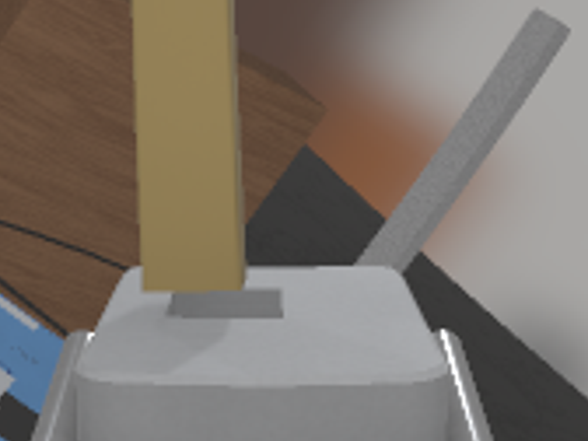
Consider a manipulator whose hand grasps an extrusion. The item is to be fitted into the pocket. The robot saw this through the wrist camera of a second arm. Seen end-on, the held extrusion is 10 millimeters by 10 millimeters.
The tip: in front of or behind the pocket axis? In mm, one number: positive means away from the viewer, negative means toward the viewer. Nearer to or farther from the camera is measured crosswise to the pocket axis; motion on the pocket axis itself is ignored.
-3.5

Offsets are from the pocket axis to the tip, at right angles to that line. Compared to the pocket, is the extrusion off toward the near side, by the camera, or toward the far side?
Toward the near side, 3.5 mm.

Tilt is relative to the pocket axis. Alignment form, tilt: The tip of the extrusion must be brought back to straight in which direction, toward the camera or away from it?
The tip must be brought back 7° away from the camera.

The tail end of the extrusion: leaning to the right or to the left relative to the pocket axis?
Left

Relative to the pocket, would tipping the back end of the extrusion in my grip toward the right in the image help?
Yes

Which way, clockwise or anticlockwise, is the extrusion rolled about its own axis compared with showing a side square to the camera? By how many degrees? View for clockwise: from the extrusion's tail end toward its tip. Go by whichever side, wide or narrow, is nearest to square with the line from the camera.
6° clockwise

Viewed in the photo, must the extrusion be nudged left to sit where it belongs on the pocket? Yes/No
No

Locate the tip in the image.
[196, 285]

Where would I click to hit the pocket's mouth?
[225, 302]

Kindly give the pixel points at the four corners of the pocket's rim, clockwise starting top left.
[174, 287], [281, 288], [283, 318], [165, 317]

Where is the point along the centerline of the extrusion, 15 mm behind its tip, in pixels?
[189, 145]

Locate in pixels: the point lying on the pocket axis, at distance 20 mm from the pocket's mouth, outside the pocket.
[225, 123]

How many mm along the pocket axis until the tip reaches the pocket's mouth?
3.0 mm

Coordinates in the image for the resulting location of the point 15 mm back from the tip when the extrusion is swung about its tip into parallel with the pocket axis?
[195, 146]

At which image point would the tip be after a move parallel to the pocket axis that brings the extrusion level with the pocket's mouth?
[196, 311]

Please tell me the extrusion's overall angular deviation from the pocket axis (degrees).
8
